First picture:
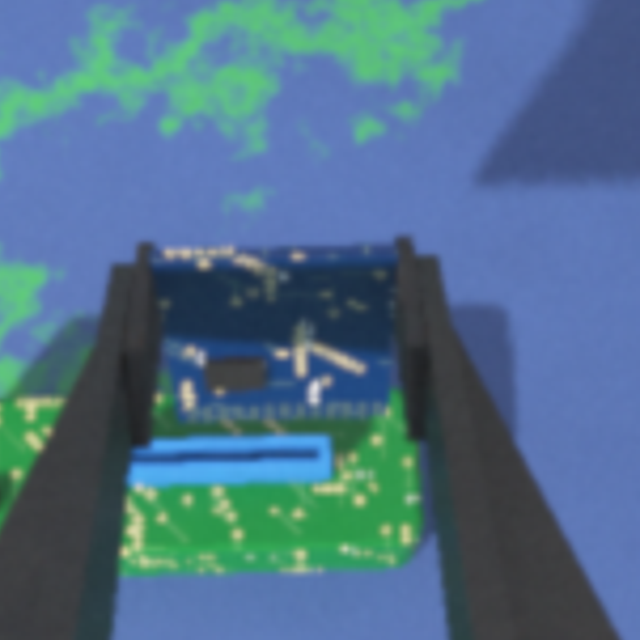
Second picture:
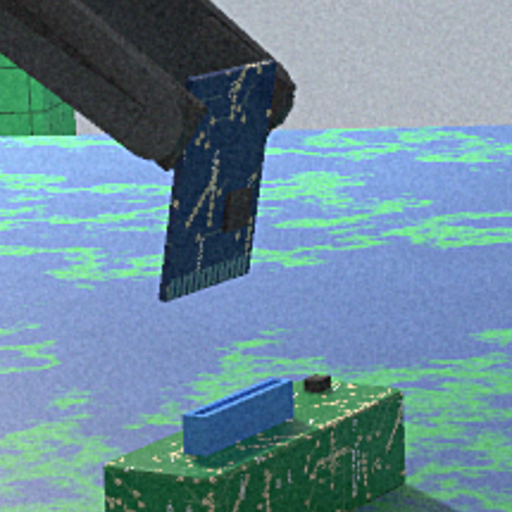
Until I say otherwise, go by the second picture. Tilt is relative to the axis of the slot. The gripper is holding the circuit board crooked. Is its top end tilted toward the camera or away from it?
toward
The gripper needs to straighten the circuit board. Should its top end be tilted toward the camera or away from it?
away
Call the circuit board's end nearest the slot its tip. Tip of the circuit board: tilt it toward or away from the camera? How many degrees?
Toward, 6°
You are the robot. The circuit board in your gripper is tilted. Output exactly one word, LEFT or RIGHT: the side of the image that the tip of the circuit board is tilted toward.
LEFT
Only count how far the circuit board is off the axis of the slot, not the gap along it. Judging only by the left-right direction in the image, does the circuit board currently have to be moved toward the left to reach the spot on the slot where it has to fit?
No
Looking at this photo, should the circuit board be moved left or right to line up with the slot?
It should be moved right.
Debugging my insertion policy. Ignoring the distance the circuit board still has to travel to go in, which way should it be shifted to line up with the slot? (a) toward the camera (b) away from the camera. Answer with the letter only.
b
